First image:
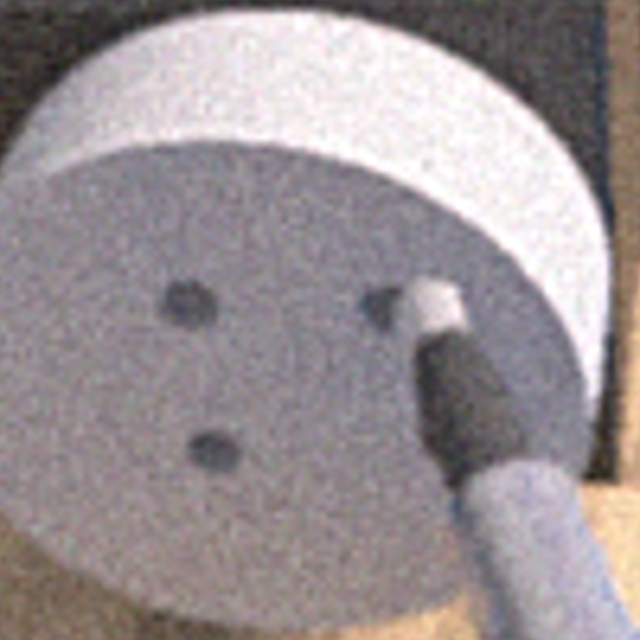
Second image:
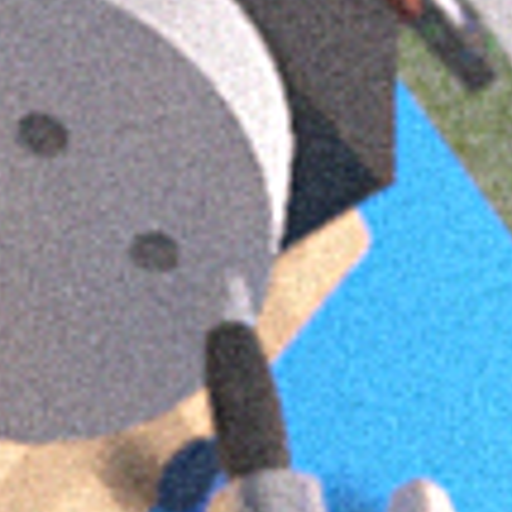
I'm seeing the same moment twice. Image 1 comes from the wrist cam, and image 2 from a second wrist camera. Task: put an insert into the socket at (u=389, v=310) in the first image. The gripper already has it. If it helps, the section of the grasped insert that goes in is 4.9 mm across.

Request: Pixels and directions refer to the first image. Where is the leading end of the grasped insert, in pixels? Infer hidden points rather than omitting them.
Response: x=424, y=304
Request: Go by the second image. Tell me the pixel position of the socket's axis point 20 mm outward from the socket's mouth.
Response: x=123, y=370
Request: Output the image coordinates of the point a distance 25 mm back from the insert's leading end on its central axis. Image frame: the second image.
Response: x=263, y=497
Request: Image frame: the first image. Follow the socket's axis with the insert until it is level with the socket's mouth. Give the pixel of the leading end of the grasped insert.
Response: x=435, y=256
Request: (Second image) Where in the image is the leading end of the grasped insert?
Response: x=219, y=285
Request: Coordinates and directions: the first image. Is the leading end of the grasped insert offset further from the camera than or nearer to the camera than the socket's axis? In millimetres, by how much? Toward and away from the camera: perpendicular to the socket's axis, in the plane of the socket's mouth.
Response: nearer, 6.9 mm
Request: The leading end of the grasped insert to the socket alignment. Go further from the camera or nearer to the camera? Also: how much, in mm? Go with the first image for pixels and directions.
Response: further, 6.9 mm
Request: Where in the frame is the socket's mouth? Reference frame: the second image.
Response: x=155, y=253
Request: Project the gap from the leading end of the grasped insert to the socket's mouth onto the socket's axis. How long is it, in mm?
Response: 6.1 mm
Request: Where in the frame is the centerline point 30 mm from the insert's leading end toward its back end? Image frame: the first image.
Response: x=528, y=563
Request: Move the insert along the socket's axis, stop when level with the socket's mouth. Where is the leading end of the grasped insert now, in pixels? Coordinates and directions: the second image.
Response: x=225, y=253
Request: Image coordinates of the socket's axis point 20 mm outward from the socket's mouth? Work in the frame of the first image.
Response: x=345, y=481
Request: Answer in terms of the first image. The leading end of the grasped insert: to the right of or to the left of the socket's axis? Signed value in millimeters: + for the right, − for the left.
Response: 2.7
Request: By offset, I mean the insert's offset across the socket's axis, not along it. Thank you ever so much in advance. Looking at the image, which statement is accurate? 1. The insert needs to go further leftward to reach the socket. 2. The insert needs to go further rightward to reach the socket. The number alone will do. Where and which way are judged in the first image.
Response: 1
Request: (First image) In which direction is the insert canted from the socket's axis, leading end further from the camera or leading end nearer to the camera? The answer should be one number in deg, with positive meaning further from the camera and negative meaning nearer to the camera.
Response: 7
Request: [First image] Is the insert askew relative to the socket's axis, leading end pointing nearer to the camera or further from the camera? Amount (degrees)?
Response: further, 7°
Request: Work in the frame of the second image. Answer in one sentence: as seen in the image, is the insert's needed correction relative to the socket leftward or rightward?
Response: Its needed correction is leftward.
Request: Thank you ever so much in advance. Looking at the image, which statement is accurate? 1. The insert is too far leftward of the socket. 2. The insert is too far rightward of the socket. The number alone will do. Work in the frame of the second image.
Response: 2
